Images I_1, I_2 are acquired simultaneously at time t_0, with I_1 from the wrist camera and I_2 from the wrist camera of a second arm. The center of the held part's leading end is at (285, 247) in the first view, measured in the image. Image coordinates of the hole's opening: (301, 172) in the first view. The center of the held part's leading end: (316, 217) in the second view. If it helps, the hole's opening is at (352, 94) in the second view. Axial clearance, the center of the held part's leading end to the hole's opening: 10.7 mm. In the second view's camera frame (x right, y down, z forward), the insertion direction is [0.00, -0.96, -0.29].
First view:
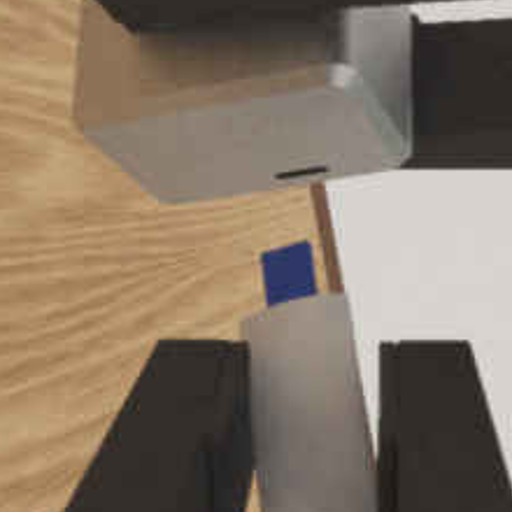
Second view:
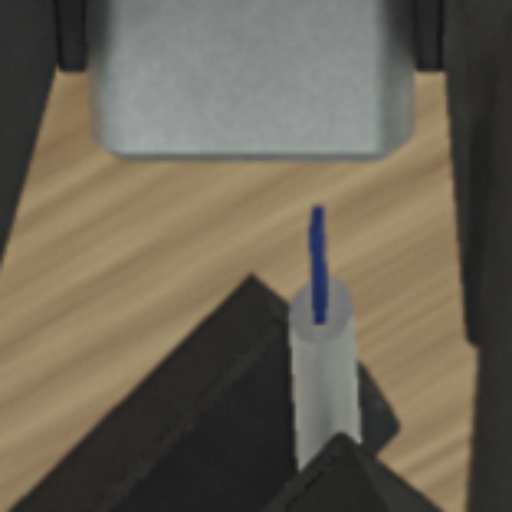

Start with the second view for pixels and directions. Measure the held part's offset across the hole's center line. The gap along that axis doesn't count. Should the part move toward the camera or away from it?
toward
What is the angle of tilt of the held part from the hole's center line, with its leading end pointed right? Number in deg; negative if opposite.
-3
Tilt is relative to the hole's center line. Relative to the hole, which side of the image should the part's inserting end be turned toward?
Right
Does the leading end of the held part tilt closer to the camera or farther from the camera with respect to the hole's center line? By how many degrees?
farther, 8°
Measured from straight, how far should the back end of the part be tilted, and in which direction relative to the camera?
8°, away from the camera
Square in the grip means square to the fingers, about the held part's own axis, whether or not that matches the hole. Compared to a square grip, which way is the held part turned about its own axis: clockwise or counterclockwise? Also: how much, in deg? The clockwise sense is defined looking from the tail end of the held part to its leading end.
counterclockwise, 21°
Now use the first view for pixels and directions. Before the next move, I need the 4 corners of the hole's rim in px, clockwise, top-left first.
(274, 174), (325, 165), (329, 171), (279, 179)
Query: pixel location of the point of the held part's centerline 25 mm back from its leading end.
(312, 459)
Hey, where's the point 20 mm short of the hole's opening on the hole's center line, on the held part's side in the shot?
(298, 332)
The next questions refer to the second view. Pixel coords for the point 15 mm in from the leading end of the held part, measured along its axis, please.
(326, 397)
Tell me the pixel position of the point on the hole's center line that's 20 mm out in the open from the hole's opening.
(352, 325)
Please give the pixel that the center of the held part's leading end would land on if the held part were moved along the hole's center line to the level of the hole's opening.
(315, 91)
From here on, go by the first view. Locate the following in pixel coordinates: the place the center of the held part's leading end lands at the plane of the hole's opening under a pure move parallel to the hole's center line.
(287, 162)
